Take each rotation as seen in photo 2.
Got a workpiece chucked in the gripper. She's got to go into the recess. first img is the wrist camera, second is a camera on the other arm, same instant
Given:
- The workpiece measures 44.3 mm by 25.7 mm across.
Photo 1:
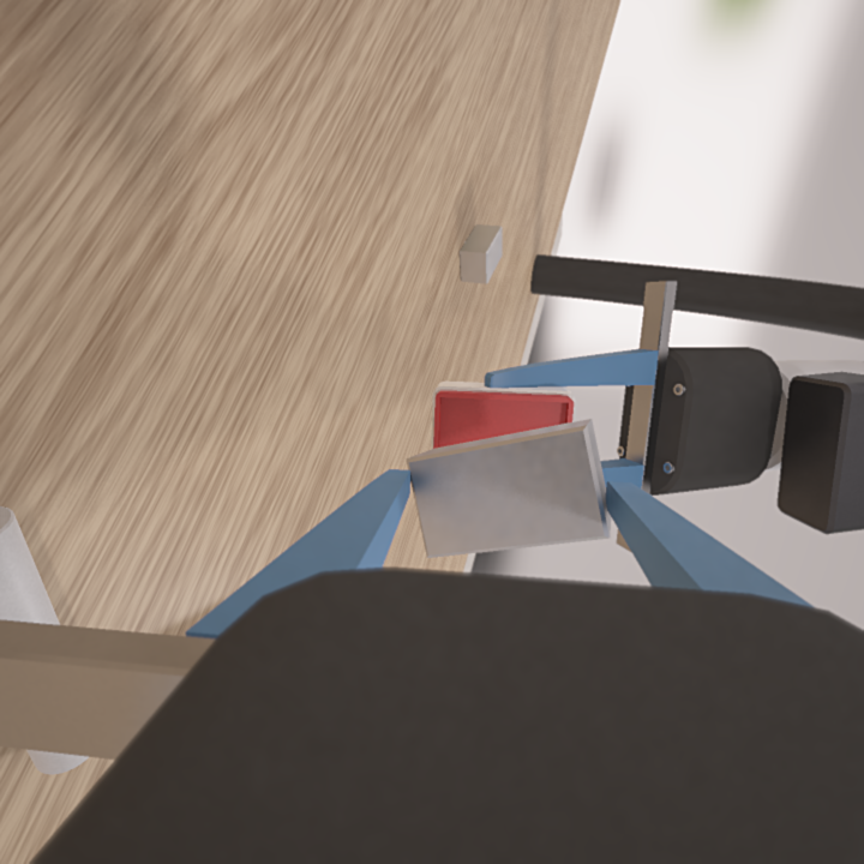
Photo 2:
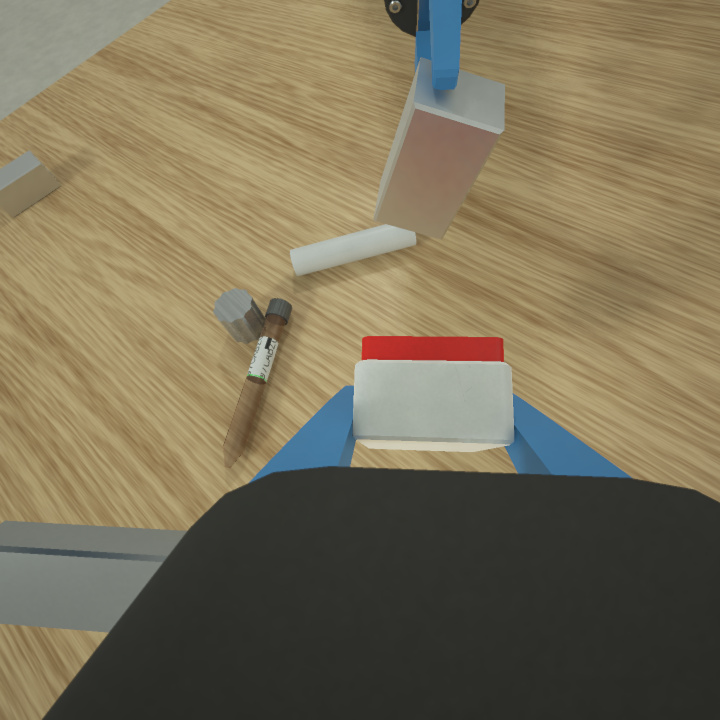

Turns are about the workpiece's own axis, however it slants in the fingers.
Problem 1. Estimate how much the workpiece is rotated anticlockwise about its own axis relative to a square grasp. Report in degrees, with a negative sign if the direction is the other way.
-15
